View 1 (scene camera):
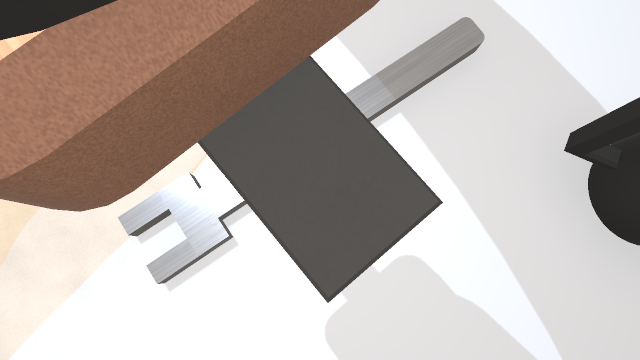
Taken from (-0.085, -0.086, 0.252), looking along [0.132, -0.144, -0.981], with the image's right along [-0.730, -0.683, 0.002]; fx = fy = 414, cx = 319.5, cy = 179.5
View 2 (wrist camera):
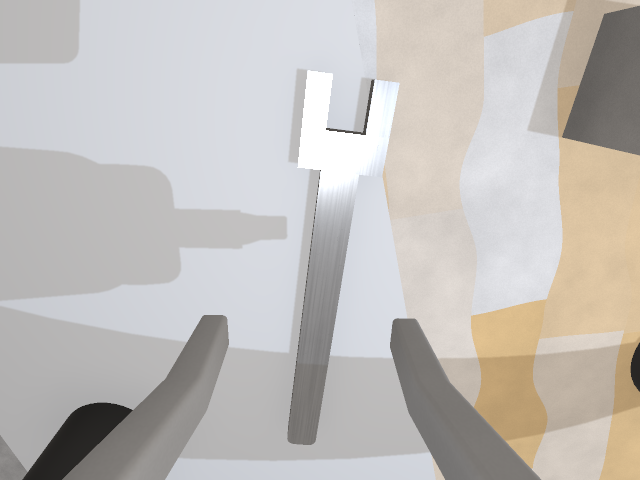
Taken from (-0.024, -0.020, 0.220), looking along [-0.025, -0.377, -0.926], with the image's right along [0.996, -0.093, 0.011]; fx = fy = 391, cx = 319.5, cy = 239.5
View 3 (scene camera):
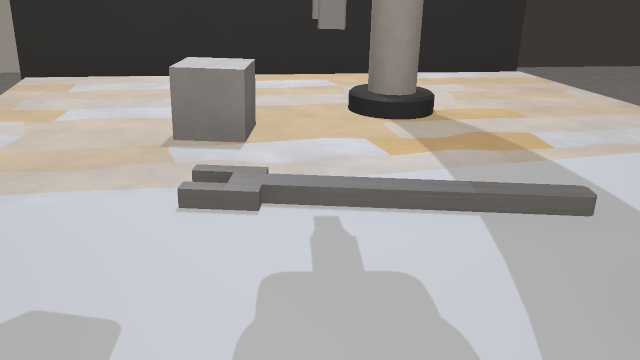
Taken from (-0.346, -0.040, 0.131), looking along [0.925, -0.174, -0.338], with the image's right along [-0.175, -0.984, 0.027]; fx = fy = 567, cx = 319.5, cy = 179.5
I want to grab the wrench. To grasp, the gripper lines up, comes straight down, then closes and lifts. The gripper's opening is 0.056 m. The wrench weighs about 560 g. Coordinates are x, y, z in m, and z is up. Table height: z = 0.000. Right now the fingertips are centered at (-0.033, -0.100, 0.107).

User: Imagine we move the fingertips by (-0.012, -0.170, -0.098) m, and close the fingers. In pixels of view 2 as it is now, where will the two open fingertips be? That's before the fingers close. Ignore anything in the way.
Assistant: (280, 445) and (356, 446)

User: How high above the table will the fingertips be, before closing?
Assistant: 0.009 m

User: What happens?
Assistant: A finger catches its edge, and pushes it aside.
